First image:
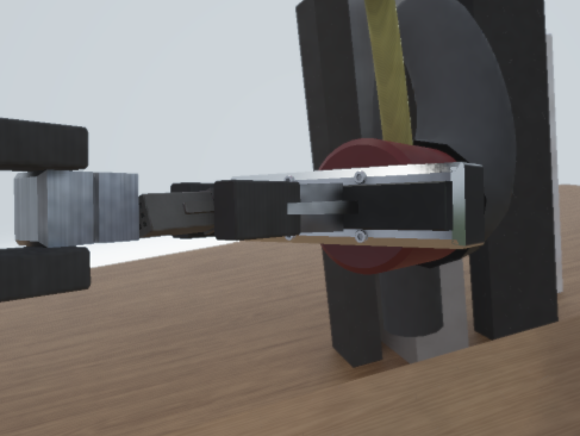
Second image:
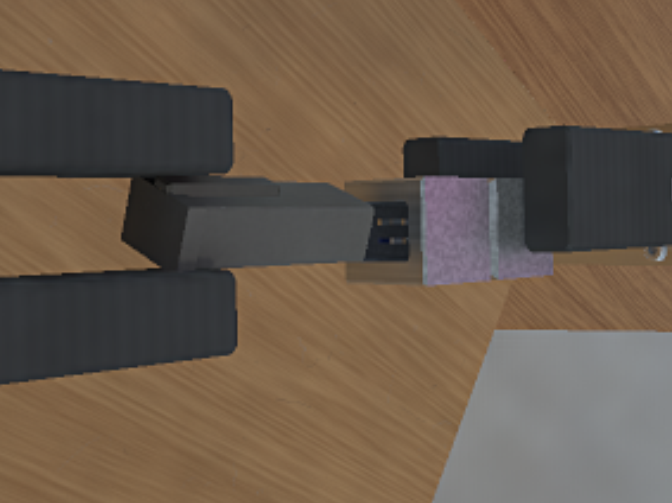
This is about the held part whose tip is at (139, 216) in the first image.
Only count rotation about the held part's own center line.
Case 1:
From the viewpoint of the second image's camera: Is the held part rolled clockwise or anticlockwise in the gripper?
Clockwise
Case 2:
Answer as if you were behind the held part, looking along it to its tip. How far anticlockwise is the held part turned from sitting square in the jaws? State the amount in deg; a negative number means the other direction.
-20
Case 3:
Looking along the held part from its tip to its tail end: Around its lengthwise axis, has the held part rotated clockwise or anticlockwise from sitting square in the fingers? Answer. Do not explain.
Anticlockwise
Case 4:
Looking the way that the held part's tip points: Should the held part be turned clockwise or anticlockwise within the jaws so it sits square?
Anticlockwise
